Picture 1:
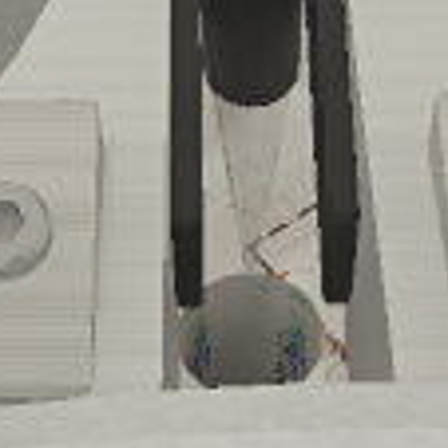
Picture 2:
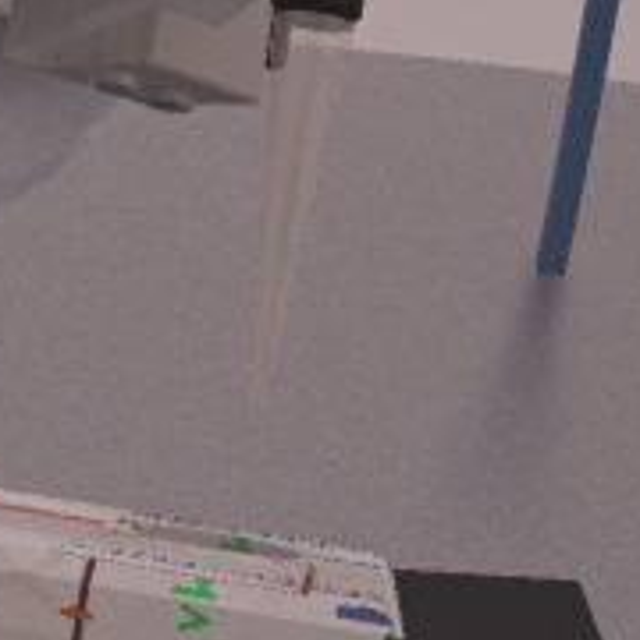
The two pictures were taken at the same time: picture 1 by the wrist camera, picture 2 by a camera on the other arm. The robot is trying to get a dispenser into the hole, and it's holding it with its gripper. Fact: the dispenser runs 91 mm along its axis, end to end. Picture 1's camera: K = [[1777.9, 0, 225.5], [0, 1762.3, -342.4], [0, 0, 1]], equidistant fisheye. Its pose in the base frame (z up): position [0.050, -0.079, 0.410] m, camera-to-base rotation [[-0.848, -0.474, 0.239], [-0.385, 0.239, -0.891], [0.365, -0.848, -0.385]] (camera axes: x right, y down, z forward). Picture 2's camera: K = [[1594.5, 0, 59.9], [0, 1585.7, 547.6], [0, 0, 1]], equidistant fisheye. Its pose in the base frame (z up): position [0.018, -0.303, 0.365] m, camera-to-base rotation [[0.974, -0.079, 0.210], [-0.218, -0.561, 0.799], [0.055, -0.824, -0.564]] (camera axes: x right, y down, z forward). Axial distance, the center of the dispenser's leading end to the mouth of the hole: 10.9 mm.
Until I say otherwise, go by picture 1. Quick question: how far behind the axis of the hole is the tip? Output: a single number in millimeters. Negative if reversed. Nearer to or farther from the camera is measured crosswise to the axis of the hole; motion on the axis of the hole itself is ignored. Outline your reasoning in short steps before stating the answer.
Picture 1: tip at [250, 264], hole at [250, 335]
Picture 2: tip at [256, 407], hole at [216, 541]
Let g be the gap along the axis, d the offset away from picture 1's camera, and s the offset to the right in picture 1
s ≈ 0.0 mm
In picture 1 it looks 6.5 mm out along the axis: 0.44 g + 0.9 d = 6.5
In picture 2 it looks 10.8 mm out along the axis: 1.0 g - 0.06 d - 0.07 s = 10.8
Solving: g = 10.9 mm, d = 1.9 mm
So: +1.9
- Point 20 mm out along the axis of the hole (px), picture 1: [250, 234]
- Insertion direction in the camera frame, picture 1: [0.01, 0.74, 0.67]
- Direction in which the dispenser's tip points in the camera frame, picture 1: [0.01, 0.74, 0.67]
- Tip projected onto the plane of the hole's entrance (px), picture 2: [234, 545]
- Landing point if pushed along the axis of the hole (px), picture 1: [250, 318]
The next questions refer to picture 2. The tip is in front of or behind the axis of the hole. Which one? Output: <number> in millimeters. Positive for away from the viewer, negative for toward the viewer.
-1.3
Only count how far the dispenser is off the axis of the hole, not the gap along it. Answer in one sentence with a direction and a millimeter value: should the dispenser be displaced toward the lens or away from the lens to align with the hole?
It should be displaced 1.3 mm away from the lens.
